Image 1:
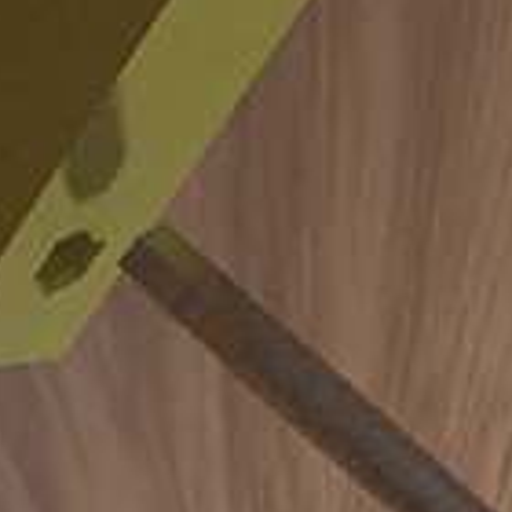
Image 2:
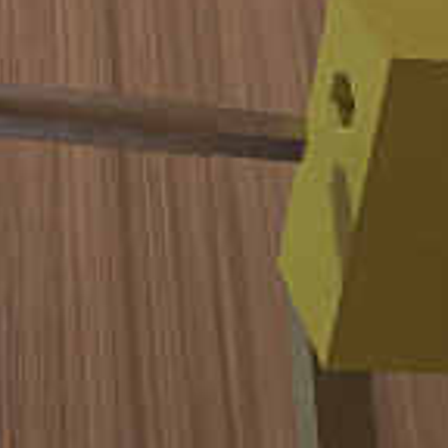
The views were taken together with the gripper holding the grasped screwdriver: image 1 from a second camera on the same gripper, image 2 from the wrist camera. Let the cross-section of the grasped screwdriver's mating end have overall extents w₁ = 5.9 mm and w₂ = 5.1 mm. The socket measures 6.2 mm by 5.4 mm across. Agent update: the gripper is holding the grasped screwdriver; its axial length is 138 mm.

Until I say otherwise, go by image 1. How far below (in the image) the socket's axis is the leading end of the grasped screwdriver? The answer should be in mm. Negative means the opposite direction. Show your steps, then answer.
Leading end at (142, 247), socket at (69, 261)
Gap along the axis ≈ 3.7 mm
Pushed straight in, it lands at (102, 213)
Its miss has a component of 57.9 px up in the image
Scale that way ≈ 12.79 px/mm
Offset = 57.9 / 12.79 = 4.5 mm
Answer: -4.5

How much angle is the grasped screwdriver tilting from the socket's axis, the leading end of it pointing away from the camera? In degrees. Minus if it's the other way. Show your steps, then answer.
If it were straight, the grasped screwdriver would be seen about 69° from end-on
It's seen about 72° from end-on
Its tail end leans 72 - 69 = 3° farther from the camera, so its leading end points closer to the camera
Answer: -3

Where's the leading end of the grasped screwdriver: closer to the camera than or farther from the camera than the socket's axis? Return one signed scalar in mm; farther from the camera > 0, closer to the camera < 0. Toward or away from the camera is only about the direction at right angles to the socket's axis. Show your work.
Image 1: leading end at (142, 247), socket at (69, 261)
Image 2: leading end at (300, 138), socket at (341, 102)
Let g be the gap along the axis, d the offset away from image 1's camera, and s the offset downward in image 1
s ≈ -4.5 mm
In image 1 it looks 2.7 mm out along the axis: 0.93 g + 0.37 d + 0.01 s = 2.7
In image 2 it looks 4.1 mm across the axis (down is positive): -0.8 d - 0.59 s = 4.1
Solving: g = 3.7 mm, d = -1.8 mm
Answer: -1.8
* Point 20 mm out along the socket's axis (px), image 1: (279, 440)
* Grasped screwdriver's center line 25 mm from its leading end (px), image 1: (400, 474)
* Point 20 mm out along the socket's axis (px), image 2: (160, 94)
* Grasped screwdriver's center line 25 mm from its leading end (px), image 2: (75, 117)
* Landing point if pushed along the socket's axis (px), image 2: (333, 140)
